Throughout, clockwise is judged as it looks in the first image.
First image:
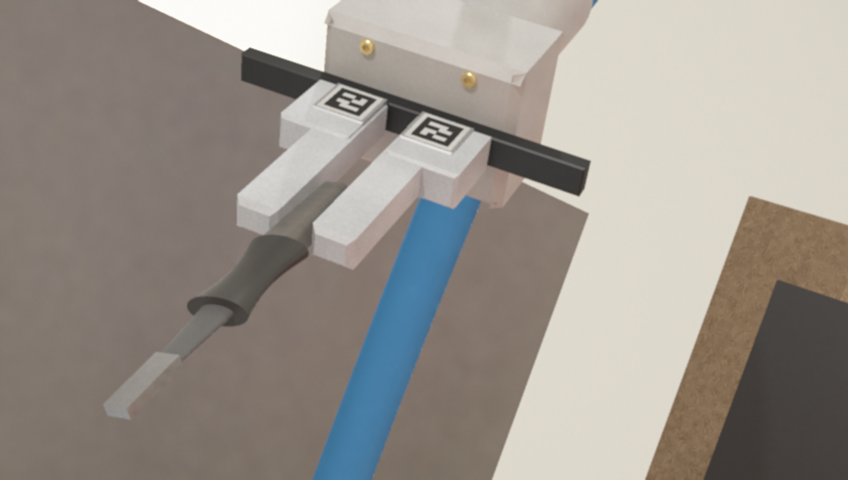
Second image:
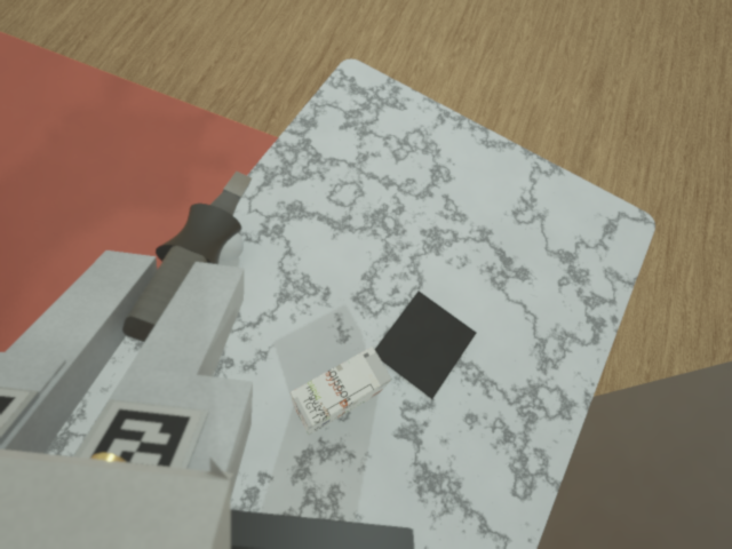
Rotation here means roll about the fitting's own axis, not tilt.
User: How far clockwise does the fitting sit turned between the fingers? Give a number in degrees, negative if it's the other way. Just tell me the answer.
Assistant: -18
